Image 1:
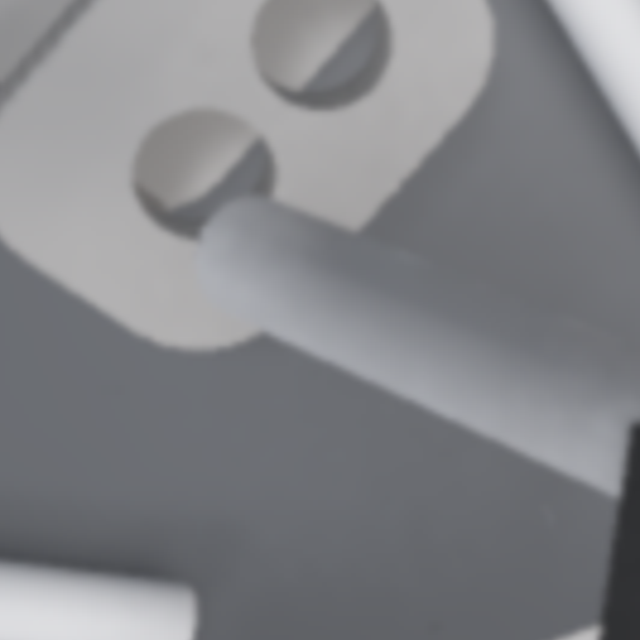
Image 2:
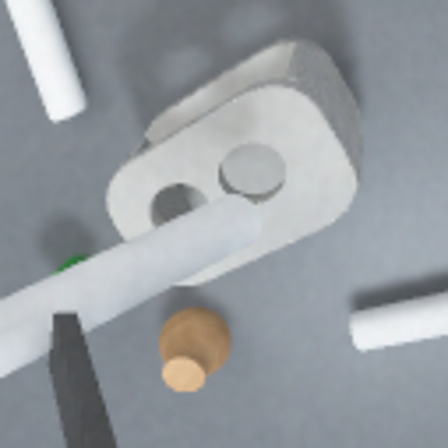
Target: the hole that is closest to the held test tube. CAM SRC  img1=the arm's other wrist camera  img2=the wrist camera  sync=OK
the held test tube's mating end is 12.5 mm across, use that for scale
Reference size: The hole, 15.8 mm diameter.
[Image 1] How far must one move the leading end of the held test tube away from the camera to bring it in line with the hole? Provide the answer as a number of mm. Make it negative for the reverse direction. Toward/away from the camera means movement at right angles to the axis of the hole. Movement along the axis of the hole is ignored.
+1.5

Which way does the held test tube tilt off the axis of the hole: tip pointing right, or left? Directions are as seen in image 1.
Left

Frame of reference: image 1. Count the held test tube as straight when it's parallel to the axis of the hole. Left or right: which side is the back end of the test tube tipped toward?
Right
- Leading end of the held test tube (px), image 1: [243, 252]
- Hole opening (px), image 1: [205, 176]
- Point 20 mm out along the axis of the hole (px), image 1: [237, 244]
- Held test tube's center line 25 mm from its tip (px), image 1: [402, 322]
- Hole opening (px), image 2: [251, 174]
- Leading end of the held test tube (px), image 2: [237, 220]
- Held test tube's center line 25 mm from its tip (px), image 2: [169, 254]
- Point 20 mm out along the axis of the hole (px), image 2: [241, 204]
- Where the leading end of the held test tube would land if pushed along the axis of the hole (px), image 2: [251, 180]
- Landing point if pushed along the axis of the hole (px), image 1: [200, 164]

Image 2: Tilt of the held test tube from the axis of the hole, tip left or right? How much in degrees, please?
25° right

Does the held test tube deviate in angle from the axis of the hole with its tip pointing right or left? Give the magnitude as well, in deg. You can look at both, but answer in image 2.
25° right

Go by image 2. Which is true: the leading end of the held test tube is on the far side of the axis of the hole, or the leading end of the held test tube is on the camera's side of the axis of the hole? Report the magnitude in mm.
1.5 mm to the far side

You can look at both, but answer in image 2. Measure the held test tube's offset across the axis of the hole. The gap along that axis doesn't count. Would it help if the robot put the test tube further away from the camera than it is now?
No
